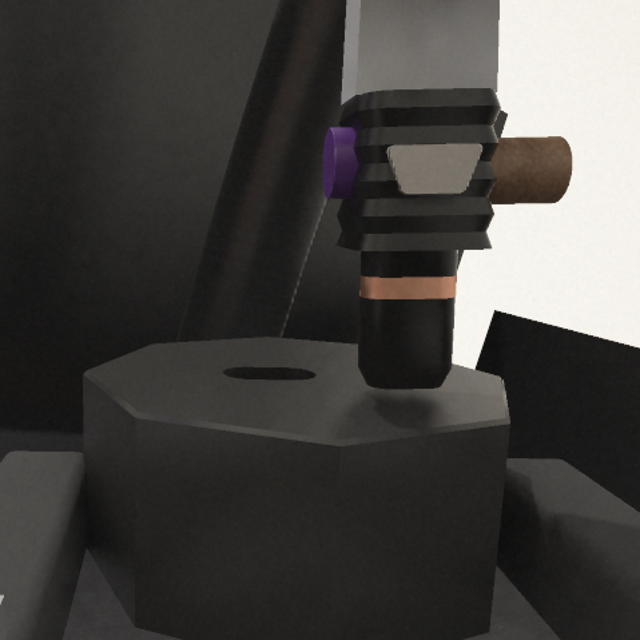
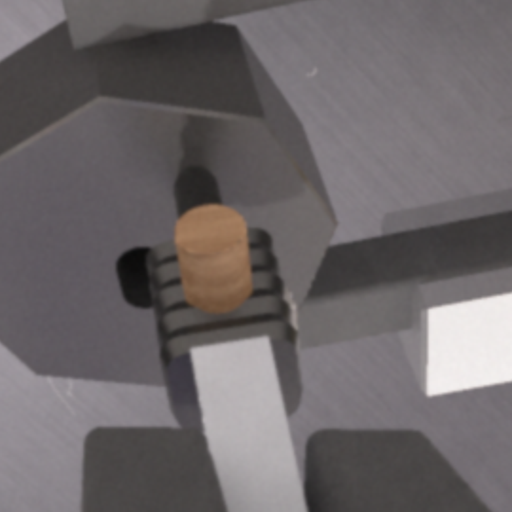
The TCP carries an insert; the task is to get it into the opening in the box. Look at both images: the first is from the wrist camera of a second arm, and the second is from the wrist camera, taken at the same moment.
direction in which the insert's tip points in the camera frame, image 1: [0.02, 0.98, 0.18]

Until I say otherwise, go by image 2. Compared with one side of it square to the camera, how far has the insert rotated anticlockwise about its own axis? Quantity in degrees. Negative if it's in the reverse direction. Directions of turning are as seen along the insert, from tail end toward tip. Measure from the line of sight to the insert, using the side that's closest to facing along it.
-2
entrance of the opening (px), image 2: (144, 278)
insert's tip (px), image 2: (195, 191)
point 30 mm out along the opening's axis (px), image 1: (277, 151)
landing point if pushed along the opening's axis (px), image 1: (402, 392)

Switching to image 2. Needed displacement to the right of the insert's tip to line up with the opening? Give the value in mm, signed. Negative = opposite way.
-9.2

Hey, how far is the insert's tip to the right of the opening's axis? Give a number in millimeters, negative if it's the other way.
9.2
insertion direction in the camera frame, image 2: [-0.05, -0.63, 0.77]
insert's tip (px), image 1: (403, 384)
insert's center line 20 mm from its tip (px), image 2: (216, 295)
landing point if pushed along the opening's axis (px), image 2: (194, 186)

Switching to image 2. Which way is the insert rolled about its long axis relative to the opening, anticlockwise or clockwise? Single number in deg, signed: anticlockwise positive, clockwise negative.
-2
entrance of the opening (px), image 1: (269, 373)
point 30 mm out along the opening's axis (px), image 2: (164, 440)

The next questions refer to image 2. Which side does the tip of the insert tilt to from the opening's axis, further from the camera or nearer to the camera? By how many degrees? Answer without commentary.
2 degrees nearer
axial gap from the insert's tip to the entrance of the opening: 1.1 mm

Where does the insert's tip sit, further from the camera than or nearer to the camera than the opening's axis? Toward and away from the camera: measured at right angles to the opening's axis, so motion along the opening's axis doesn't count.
nearer

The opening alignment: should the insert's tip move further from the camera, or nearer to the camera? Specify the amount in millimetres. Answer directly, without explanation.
16.0 mm further

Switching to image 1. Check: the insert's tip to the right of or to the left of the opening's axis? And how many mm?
17.4 mm right

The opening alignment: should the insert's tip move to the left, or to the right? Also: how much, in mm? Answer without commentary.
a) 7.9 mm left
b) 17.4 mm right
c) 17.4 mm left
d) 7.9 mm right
c
